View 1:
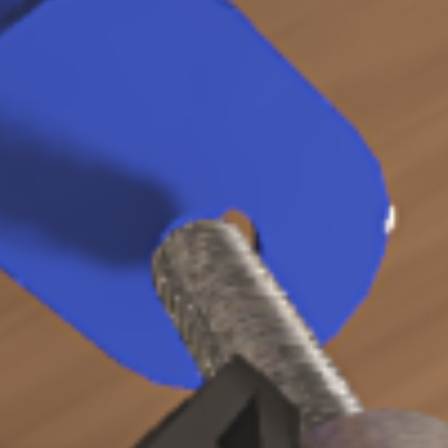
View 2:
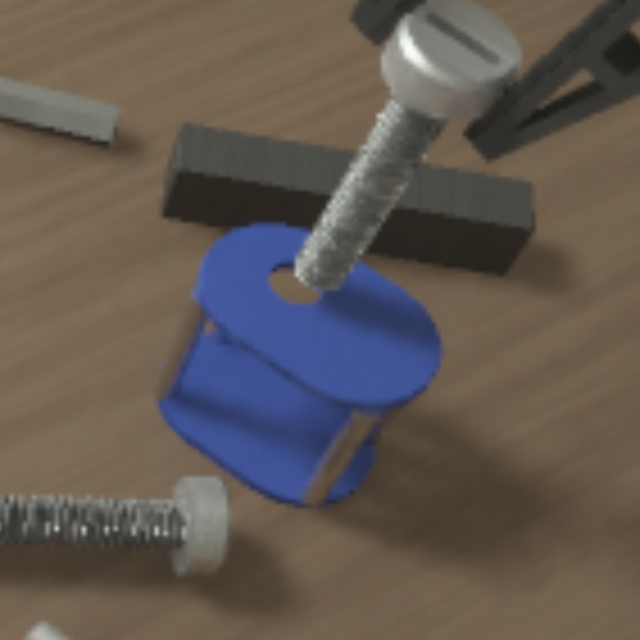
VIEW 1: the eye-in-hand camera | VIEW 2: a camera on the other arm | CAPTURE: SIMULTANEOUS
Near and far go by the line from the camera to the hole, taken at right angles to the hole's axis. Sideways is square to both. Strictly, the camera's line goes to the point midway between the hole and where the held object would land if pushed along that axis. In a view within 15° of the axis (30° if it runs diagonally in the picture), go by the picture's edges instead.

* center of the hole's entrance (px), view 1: (207, 257)
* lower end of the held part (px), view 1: (200, 265)
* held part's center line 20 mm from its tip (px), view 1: (261, 362)
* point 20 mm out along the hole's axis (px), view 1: (276, 358)
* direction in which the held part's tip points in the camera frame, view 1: [-0.32, -0.47, 0.82]
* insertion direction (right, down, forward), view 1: [-0.36, -0.51, 0.78]
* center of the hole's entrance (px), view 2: (296, 282)
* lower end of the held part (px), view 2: (319, 271)
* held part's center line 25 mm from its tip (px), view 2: (379, 174)
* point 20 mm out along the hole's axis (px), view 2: (335, 204)
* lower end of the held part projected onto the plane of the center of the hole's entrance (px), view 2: (310, 289)
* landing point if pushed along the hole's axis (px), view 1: (186, 243)

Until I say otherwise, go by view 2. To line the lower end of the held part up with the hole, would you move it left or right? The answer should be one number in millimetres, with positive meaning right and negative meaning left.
-2.8

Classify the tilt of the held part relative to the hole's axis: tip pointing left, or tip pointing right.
left

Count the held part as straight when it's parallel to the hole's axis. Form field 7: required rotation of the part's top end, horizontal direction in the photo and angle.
Left, 4°

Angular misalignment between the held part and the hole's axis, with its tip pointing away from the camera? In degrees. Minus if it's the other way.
1

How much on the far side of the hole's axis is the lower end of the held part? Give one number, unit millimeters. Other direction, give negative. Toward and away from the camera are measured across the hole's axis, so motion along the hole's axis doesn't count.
-0.3

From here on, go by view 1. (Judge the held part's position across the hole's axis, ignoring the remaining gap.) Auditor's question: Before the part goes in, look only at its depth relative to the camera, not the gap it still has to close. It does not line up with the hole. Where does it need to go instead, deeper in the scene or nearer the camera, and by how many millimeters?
Deeper in the scene, 2.7 mm

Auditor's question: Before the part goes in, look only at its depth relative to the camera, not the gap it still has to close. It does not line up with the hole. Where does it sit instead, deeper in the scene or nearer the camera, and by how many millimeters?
Nearer the camera, 2.7 mm
